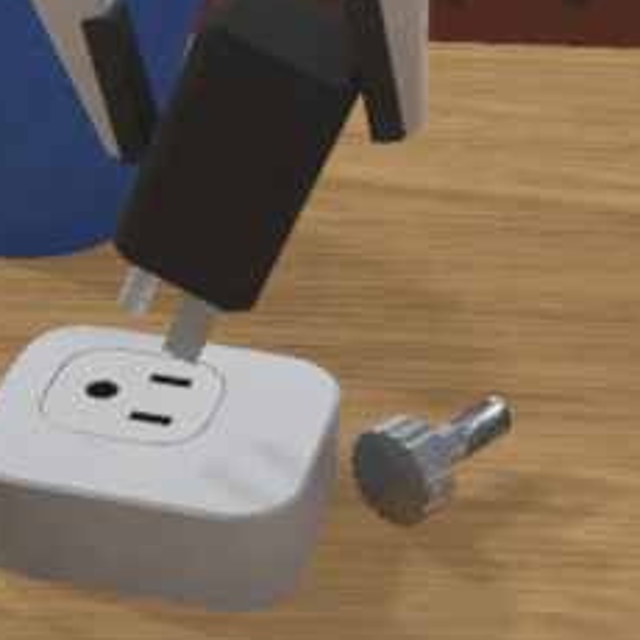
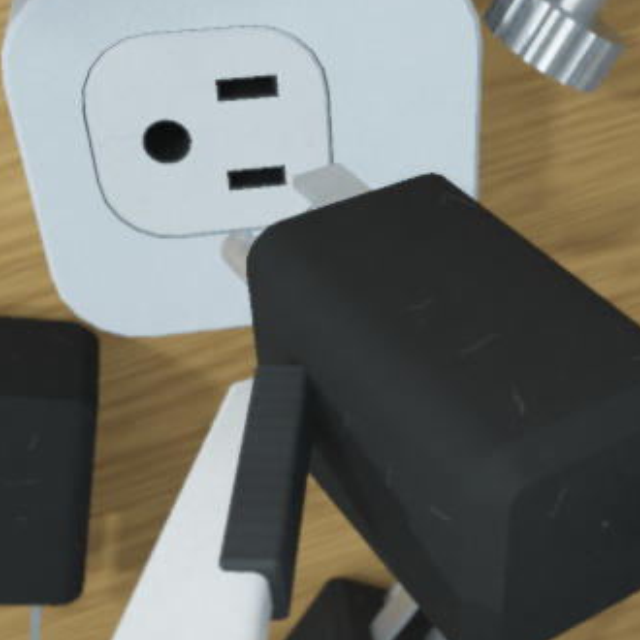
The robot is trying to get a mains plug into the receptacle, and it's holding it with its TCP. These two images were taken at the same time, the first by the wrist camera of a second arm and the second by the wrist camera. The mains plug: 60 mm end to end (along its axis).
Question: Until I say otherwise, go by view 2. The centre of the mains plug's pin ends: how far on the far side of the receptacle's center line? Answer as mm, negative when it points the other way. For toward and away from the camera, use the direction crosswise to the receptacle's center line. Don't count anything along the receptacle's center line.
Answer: 4.5
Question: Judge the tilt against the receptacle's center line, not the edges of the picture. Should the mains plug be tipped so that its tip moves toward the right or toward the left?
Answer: Its tip should move toward the right.
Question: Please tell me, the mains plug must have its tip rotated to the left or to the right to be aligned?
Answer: To the right.
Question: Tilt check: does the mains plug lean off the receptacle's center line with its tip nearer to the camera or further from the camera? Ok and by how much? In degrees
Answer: 3° nearer
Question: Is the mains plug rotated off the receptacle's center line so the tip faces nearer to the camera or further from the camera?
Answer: Nearer
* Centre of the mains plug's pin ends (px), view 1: (161, 323)
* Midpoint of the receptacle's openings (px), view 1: (133, 394)
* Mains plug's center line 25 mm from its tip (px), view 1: (214, 209)
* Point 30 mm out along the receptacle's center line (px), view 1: (130, 244)
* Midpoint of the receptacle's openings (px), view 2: (212, 137)
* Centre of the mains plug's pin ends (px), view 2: (280, 231)
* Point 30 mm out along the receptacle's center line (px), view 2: (228, 258)
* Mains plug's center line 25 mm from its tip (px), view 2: (389, 336)
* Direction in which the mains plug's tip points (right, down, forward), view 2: [-0.54, -0.55, 0.63]
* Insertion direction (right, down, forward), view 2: [-0.20, -0.62, 0.76]
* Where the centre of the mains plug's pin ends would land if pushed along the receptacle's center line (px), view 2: (266, 162)
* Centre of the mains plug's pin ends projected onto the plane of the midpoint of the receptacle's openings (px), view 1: (162, 413)
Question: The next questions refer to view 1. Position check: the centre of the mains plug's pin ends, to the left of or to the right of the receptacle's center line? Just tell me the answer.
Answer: Right
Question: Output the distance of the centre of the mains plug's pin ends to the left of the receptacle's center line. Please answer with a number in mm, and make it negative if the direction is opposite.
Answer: -5.1
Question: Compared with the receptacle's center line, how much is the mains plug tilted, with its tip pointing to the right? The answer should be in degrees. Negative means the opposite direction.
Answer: -20
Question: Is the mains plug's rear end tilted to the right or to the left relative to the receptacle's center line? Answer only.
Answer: Right
